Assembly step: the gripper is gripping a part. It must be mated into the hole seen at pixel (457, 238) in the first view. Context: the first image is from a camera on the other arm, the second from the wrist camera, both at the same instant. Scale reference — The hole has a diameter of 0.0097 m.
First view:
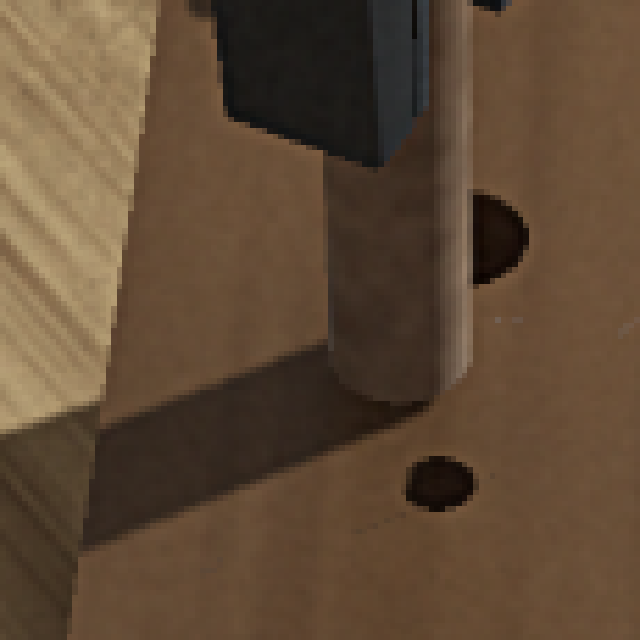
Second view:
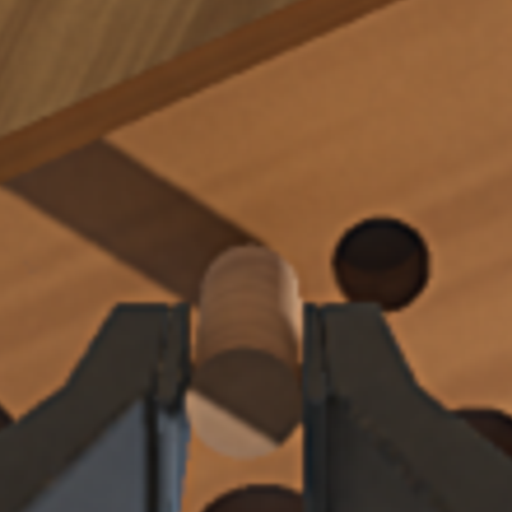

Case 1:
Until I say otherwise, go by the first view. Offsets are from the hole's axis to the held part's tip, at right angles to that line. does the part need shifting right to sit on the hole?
yes
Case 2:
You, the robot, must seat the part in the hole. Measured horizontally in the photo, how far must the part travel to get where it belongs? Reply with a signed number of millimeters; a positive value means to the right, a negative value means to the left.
+3.9 mm
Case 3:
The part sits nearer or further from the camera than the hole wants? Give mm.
Nearer, 12.1 mm.
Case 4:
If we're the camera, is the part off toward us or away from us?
toward us
